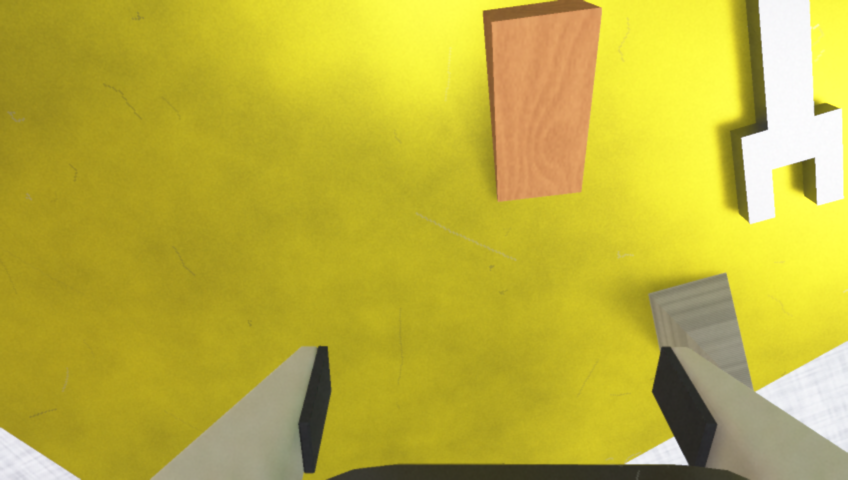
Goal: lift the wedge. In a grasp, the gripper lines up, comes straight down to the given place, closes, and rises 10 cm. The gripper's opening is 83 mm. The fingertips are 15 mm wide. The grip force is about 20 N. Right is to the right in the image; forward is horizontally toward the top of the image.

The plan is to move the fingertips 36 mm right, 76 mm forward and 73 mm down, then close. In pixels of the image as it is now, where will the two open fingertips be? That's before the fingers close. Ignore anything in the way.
(461, 17) and (732, 17)

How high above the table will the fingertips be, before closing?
12 mm

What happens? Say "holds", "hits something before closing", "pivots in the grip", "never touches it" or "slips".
holds

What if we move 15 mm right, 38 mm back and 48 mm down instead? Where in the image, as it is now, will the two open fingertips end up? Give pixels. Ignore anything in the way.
(397, 366) and (631, 366)

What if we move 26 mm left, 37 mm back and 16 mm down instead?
(259, 432) and (531, 432)

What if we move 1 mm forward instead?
(329, 364) and (656, 365)
